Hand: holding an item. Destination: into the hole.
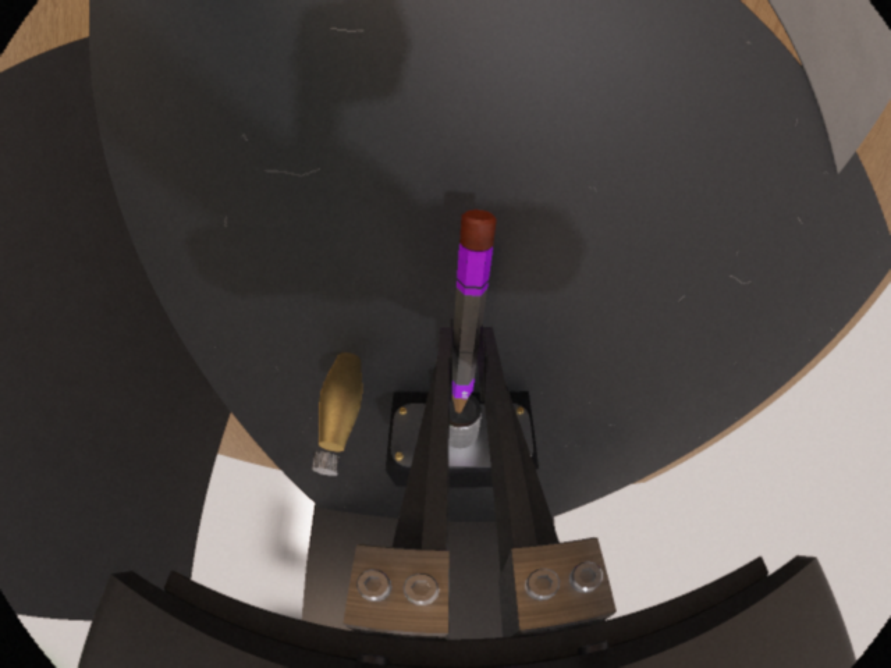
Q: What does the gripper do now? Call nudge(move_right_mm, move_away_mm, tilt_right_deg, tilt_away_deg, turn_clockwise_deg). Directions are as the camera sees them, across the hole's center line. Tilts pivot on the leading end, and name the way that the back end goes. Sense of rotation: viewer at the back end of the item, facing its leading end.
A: nudge(1.4, 5.0, -3, -8, 0)

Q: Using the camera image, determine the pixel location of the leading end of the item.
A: [458, 415]

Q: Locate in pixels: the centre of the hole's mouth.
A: [460, 409]

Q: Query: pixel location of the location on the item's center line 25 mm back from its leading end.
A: [461, 385]

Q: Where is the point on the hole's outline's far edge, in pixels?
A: [461, 396]

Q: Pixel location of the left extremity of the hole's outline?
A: [445, 409]

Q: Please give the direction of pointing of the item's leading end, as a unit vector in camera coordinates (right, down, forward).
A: [-0.05, 0.76, 0.65]

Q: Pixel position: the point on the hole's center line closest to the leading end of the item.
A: [461, 407]

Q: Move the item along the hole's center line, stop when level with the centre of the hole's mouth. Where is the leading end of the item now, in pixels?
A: [457, 418]
